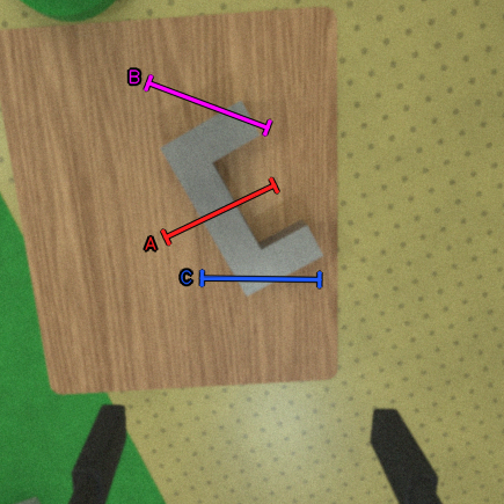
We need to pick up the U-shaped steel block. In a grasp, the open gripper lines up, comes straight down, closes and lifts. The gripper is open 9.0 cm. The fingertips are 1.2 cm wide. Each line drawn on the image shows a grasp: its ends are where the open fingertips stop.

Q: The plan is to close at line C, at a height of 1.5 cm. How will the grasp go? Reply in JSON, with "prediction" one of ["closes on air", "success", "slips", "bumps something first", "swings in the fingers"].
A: {"prediction": "slips"}
